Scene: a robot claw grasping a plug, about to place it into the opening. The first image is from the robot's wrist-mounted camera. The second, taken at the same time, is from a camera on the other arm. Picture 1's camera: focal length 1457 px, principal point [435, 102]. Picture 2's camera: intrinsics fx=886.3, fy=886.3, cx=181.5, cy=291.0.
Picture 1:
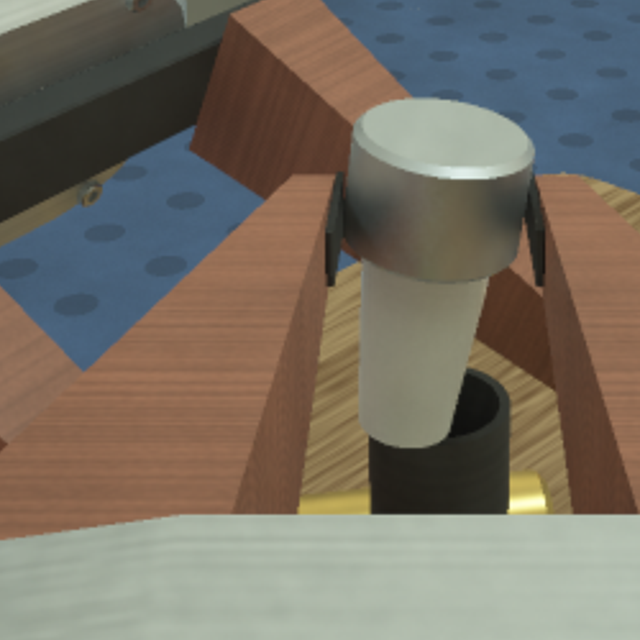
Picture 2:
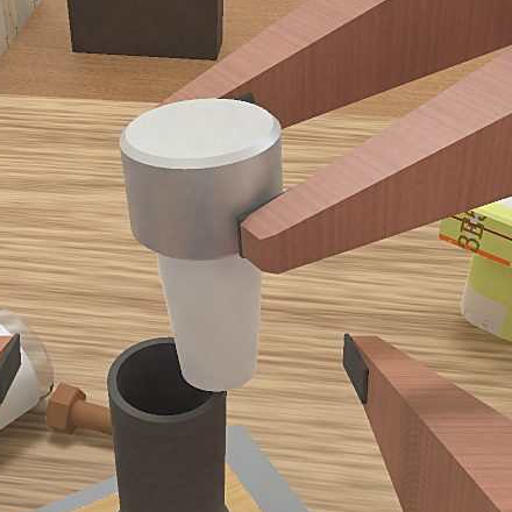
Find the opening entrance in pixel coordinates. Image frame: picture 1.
[438, 402]

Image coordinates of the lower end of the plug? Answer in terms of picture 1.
[404, 420]

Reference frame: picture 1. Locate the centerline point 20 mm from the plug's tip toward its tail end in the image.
[422, 290]

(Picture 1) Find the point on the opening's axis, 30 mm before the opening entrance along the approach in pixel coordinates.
[438, 208]

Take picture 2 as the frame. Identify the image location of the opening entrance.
[167, 377]

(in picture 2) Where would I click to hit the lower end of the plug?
[219, 367]

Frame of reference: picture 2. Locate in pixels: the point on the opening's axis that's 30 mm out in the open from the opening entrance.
[160, 231]

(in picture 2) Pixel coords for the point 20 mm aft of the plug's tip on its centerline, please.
[210, 263]

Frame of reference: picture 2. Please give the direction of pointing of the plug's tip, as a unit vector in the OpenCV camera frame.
[0.09, 0.83, 0.55]

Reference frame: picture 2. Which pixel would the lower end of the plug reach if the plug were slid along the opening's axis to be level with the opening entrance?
[219, 376]

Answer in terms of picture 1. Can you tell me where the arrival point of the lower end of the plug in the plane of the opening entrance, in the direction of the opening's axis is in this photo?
[404, 433]

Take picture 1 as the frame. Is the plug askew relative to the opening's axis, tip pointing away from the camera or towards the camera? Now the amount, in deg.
0 degrees

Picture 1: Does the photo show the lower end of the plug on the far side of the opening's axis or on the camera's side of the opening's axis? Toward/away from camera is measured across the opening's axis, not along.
camera's side

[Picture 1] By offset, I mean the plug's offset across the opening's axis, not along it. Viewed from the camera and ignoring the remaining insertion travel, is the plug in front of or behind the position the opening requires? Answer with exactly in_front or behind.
in_front

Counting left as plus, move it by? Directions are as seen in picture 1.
-4.8 mm

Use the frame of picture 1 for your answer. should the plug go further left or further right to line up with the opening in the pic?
further right

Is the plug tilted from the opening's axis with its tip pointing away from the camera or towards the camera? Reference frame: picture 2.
towards

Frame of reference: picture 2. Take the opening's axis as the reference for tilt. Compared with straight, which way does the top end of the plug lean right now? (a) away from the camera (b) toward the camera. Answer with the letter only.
a
